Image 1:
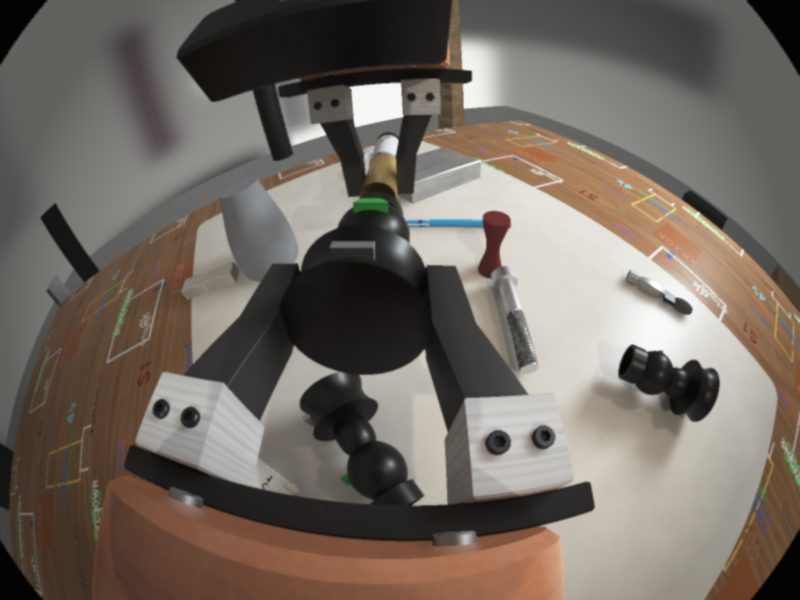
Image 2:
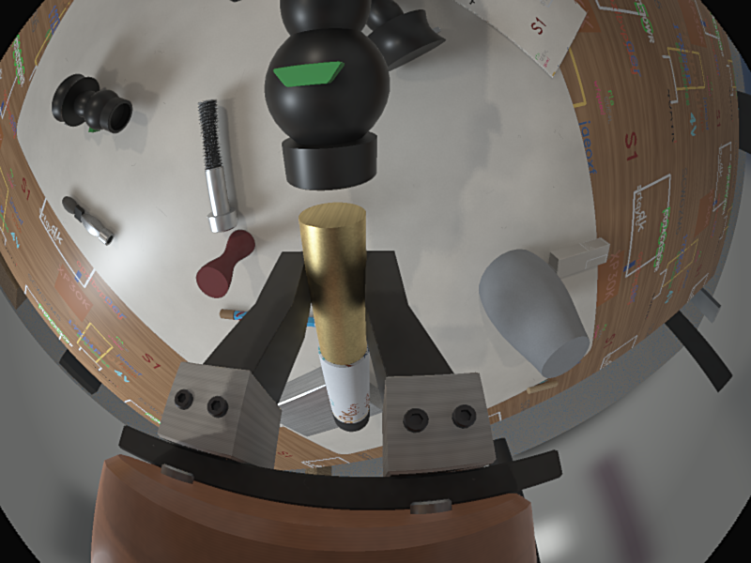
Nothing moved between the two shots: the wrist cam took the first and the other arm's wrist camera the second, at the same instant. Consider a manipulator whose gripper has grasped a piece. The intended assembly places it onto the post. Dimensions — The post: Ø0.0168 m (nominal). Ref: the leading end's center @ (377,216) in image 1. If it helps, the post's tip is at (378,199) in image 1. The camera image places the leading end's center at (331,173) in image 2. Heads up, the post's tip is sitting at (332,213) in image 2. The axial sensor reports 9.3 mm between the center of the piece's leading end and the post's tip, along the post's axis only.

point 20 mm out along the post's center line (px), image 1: (374,220)
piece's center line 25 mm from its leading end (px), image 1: (371,242)
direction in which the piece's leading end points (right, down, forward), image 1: [0.03, -0.63, 0.78]
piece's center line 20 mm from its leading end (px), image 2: (327,93)
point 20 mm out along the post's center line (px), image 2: (328,132)
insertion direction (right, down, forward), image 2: [-0.01, 0.80, 0.60]
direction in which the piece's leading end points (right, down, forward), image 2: [-0.01, 0.73, 0.69]
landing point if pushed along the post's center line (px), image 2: (333,208)
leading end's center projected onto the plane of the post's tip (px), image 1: (379,206)

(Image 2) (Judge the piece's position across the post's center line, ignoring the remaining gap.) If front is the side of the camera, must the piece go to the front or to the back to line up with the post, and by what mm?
To the front, 3.9 mm.

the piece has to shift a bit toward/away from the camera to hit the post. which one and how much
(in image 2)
toward, 3.9 mm

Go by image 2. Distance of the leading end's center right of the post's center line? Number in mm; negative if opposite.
0.3

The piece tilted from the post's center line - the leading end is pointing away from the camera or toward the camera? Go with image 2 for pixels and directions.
away

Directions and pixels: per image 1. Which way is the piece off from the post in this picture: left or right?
right

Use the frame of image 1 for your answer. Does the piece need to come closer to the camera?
Yes.
